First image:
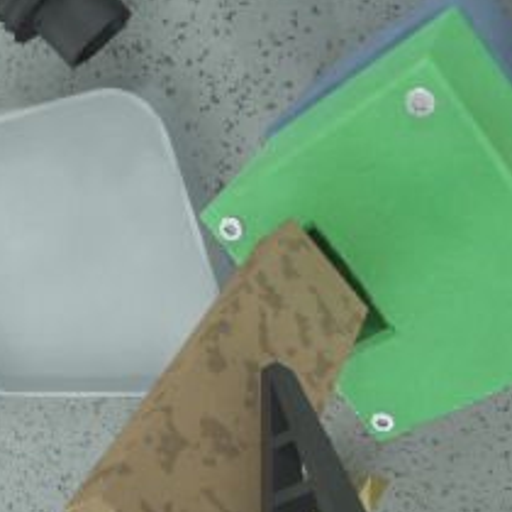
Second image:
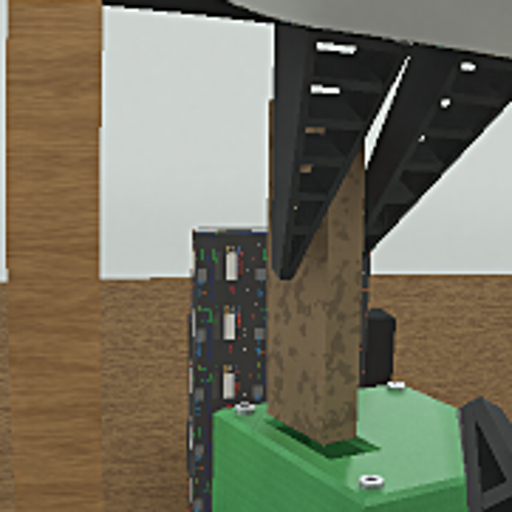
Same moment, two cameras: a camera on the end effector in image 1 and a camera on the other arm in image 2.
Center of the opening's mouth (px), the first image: (329, 293)
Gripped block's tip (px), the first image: (314, 273)
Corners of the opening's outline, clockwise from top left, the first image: (269, 256), (311, 230), (388, 331), (345, 352)
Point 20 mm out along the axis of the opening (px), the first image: (300, 350)
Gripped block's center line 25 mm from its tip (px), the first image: (271, 349)
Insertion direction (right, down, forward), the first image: [0.42, -0.48, 0.77]
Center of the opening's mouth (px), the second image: (321, 434)
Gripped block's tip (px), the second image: (310, 425)
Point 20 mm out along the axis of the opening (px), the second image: (325, 349)
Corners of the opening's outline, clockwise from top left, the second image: (272, 421), (311, 415), (373, 448), (331, 456)
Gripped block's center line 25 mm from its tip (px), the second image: (312, 320)
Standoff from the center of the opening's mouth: 0.5 mm
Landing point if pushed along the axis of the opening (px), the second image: (310, 427)
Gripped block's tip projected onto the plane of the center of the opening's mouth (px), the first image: (314, 272)

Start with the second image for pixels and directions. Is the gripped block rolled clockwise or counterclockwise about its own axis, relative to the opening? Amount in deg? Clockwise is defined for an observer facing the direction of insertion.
Counterclockwise, 2°

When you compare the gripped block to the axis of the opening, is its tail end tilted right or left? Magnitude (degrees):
Left, 1°

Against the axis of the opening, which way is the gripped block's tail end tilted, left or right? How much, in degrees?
Left, 1°

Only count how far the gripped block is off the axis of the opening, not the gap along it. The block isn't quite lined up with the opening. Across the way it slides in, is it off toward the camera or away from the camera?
away

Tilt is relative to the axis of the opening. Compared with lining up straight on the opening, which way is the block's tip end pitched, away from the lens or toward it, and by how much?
Away from the lens, 2°

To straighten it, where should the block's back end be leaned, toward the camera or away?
It should be leaned away from the camera.

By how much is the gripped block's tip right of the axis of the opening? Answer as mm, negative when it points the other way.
-2.6

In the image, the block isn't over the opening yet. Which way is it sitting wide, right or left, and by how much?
Left, 2.6 mm
